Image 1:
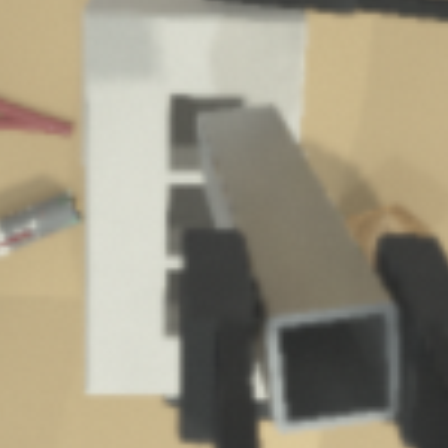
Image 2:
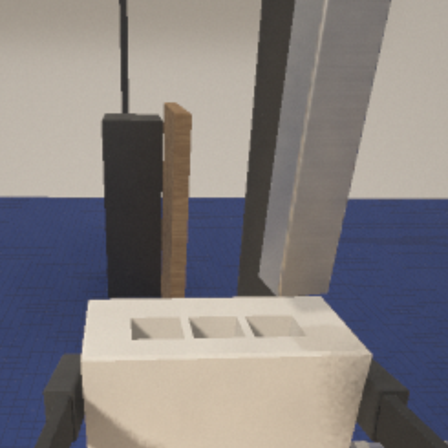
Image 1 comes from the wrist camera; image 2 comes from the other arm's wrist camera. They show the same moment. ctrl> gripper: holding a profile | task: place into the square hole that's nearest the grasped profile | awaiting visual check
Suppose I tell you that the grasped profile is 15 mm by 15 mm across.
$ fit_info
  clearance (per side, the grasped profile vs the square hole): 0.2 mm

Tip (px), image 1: (240, 147)
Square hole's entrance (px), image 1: (207, 134)
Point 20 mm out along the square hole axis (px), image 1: (209, 162)
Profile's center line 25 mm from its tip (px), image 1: (257, 187)
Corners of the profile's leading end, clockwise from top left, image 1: (195, 113), (276, 103), (283, 181), (204, 191)
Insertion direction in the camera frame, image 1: [0.00, -0.38, 0.92]
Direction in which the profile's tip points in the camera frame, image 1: [-0.07, -0.38, 0.92]
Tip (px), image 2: (292, 283)
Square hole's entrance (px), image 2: (274, 325)
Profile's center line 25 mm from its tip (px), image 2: (308, 192)
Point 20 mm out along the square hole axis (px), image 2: (283, 261)
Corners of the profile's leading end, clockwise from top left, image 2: (257, 274), (305, 271), (329, 293), (277, 297)
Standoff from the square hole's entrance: 15.5 mm
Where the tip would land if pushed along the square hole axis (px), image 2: (284, 333)
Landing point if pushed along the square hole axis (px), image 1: (237, 127)

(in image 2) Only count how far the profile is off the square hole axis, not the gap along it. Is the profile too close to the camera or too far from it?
Too close

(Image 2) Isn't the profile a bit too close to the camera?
Yes

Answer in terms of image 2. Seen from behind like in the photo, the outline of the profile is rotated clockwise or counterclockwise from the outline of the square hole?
counterclockwise

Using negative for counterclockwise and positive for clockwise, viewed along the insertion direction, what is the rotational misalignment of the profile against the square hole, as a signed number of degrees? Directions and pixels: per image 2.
-8°

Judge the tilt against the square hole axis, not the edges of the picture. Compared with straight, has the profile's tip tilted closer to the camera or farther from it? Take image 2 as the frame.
Farther from the camera.

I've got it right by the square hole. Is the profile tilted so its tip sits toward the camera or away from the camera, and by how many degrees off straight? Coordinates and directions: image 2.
Tip away from the camera, 4°

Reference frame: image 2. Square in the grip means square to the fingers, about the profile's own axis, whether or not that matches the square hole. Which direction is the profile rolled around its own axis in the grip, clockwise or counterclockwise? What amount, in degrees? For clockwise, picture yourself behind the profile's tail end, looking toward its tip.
8° counterclockwise

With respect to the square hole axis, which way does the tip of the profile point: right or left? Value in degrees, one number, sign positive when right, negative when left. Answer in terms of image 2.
-1

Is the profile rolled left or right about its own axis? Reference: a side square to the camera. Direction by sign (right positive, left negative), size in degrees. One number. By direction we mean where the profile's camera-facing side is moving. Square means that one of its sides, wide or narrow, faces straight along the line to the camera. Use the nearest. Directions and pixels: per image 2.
27

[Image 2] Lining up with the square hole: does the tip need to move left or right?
Left

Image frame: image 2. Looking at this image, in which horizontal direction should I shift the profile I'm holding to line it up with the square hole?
To the left.
